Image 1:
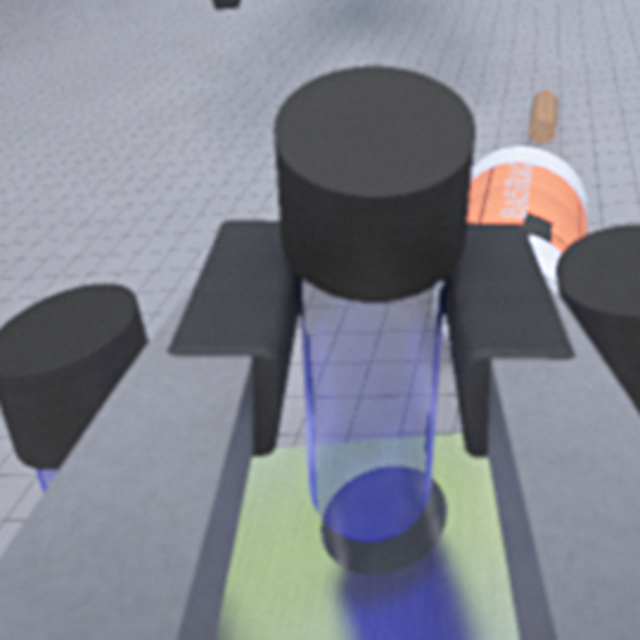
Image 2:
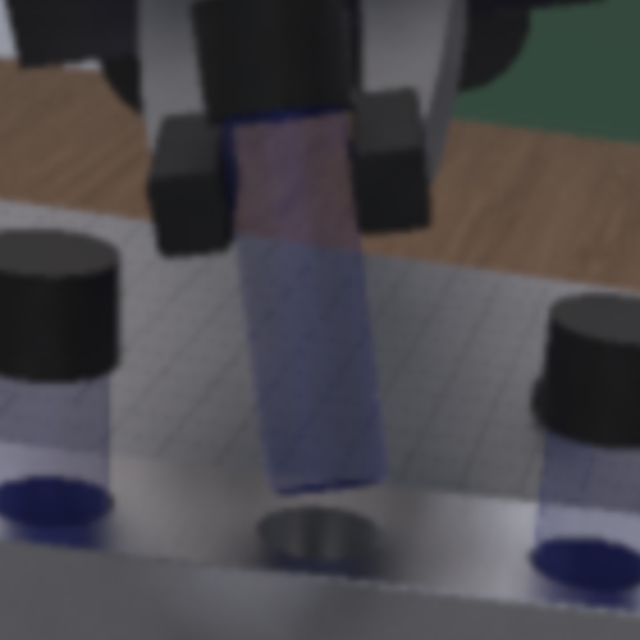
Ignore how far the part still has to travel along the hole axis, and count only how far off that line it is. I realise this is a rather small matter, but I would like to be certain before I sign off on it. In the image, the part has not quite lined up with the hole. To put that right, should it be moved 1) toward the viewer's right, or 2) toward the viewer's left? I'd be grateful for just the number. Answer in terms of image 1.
1
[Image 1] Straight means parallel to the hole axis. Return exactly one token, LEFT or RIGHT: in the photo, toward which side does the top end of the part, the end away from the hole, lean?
RIGHT
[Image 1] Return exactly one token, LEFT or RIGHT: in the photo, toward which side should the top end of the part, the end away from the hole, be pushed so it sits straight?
LEFT
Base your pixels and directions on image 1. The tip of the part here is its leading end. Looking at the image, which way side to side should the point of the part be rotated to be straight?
Right
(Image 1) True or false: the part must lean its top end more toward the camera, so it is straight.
False
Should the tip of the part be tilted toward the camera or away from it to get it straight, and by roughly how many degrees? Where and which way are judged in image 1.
Toward the camera, 19.2°
